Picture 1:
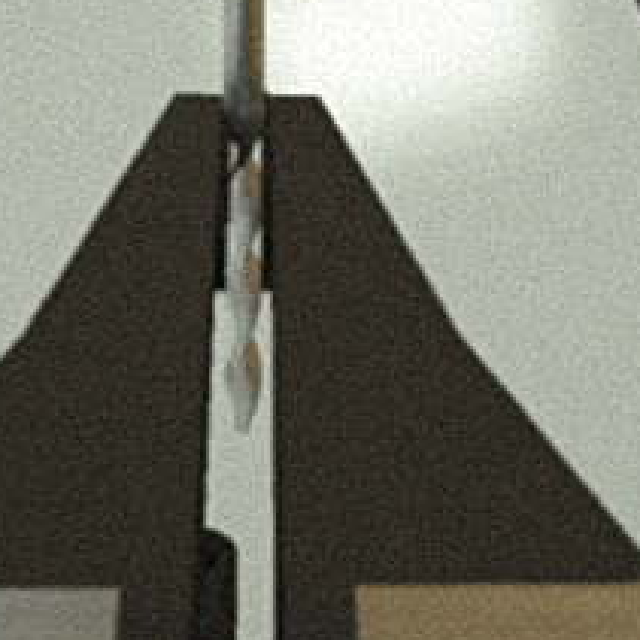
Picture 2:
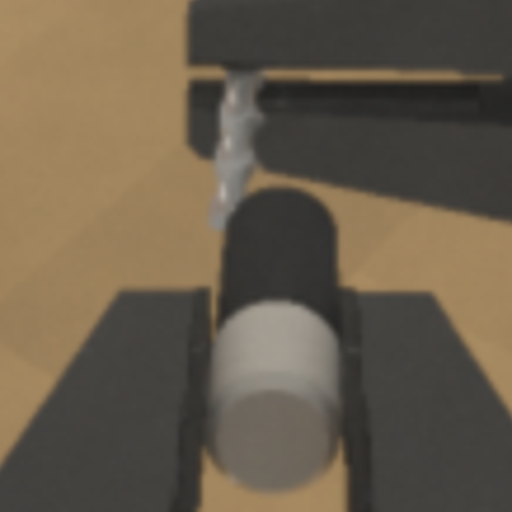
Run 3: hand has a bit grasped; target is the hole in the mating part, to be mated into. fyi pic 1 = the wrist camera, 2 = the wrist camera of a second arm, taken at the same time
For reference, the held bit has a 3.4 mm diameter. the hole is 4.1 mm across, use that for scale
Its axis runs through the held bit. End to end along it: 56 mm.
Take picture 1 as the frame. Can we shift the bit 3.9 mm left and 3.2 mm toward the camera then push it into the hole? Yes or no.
Yes. It's already straight, so go ahead.
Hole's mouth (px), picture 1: [197, 556]
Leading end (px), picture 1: [242, 422]
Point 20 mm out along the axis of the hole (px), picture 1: [198, 356]
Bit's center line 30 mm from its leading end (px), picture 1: [244, 111]
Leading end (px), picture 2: [233, 220]
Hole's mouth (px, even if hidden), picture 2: [280, 238]
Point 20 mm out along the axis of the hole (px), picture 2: [285, 116]
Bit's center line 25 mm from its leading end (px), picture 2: [246, 82]
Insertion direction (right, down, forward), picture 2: [0.01, 0.23, -0.97]
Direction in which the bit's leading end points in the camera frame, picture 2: [0.01, 0.24, -0.97]
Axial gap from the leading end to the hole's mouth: 11.0 mm
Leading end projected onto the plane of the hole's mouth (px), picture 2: [226, 294]
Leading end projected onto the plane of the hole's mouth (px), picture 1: [241, 528]
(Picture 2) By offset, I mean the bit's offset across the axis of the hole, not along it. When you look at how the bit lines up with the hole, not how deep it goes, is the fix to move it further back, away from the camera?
No
